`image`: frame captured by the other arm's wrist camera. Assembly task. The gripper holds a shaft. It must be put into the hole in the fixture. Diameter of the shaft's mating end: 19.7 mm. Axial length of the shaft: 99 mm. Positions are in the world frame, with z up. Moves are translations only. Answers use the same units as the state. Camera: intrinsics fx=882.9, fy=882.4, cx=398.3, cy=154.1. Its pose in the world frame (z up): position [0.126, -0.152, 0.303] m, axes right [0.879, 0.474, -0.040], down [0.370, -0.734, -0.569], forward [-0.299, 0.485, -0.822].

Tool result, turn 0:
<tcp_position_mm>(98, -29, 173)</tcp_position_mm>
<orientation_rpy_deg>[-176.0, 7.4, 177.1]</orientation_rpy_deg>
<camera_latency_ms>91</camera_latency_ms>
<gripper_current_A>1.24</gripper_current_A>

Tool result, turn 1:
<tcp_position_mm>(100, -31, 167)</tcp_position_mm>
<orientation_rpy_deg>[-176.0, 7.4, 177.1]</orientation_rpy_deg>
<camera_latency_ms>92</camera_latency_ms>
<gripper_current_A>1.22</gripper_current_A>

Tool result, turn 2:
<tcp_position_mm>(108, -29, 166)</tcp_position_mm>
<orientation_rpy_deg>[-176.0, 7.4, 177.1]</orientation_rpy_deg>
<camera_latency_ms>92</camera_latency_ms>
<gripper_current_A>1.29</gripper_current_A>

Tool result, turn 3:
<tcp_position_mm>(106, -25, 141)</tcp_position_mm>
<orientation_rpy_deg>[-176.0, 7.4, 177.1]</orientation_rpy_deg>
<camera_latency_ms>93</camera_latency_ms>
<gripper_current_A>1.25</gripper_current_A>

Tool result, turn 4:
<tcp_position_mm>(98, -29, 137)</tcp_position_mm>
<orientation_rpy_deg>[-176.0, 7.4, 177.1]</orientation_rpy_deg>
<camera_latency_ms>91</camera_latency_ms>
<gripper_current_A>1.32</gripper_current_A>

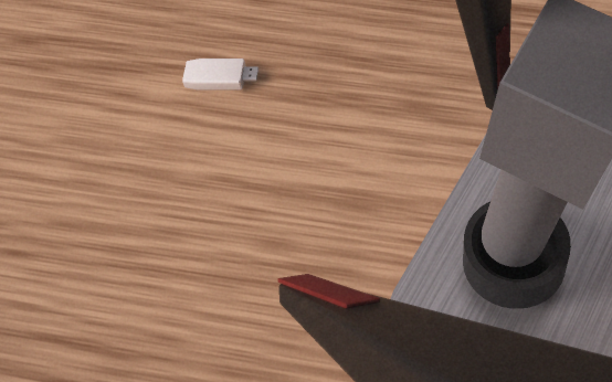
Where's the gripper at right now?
(98, -29, 137)
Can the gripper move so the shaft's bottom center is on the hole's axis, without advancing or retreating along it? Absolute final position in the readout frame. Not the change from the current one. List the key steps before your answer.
Now at (98, -29, 137)
Move by (1, 1, 0)
x: 98 + 1 = 99
y: -29 + 1 = -28
z: 137 + 0 = 137
=> (99, -28, 137)
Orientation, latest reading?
[-176.0, 7.4, 177.1]
